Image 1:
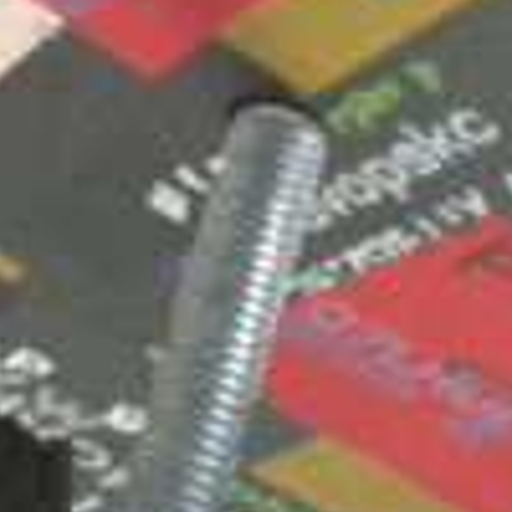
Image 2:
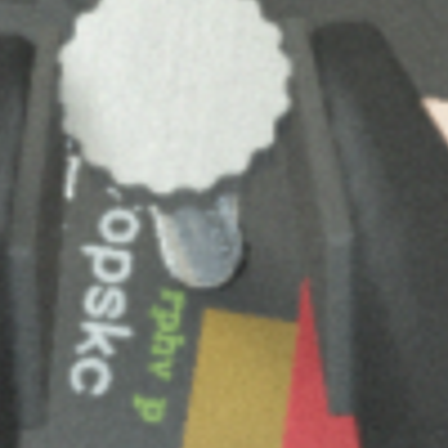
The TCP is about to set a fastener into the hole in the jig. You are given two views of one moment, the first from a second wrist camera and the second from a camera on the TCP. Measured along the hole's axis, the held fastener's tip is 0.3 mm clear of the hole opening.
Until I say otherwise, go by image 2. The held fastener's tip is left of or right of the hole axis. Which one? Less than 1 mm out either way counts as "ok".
ok
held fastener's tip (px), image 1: (280, 131)
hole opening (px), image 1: (276, 128)
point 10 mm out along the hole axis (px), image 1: (239, 226)
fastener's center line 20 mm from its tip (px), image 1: (218, 339)
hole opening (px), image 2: (205, 248)
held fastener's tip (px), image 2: (202, 251)
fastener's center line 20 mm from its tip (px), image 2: (191, 186)
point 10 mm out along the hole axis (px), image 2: (206, 217)
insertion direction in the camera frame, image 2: [0.01, 0.52, 0.85]
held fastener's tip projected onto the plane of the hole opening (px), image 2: (202, 252)
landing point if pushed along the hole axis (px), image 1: (281, 128)
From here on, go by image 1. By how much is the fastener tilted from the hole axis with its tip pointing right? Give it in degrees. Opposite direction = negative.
-3.1
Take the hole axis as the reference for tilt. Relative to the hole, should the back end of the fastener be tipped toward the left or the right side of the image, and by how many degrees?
Toward the left side, 3.1 degrees
